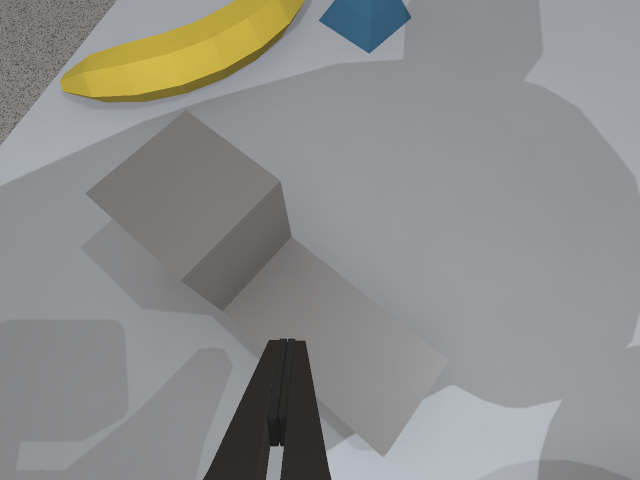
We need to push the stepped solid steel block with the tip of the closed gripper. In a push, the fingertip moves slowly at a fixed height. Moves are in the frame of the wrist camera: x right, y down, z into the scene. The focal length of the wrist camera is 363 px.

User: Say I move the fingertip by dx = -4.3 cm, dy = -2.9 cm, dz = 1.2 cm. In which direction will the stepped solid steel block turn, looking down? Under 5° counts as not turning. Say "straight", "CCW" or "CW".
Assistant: CW

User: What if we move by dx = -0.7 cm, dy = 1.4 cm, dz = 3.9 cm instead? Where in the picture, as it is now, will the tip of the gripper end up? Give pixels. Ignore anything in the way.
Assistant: (279, 357)

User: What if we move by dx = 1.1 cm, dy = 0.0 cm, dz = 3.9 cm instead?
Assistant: (323, 321)

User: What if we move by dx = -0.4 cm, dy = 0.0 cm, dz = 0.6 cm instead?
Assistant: (276, 345)

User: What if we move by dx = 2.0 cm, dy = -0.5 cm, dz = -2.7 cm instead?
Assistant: (366, 366)

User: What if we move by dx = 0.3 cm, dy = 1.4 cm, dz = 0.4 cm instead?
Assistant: (298, 391)

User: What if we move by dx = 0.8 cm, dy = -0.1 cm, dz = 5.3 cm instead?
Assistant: (316, 312)

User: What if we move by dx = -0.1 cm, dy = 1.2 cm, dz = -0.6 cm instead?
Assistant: (282, 399)
